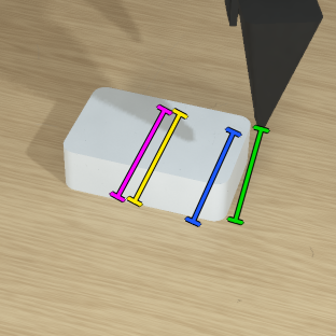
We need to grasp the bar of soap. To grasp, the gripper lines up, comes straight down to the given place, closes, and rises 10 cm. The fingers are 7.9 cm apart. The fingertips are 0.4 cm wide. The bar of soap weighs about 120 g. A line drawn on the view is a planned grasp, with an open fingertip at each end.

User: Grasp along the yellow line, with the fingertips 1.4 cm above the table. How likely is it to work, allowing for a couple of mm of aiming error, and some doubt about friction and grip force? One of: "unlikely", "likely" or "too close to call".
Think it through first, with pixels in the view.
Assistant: Open fingertips: (134, 201) and (180, 113)
Way in: clear.
The fingers overlap it by 1.4 cm from their tips.
Width at the pads: 5.9 cm
Once gripped, the pads press on it head-on.
Weight: about 120 g
Center of mass: (158, 152), 0.1 cm horizontally from the middle of where it's gripped
The pads can hold that.
Answer: likely
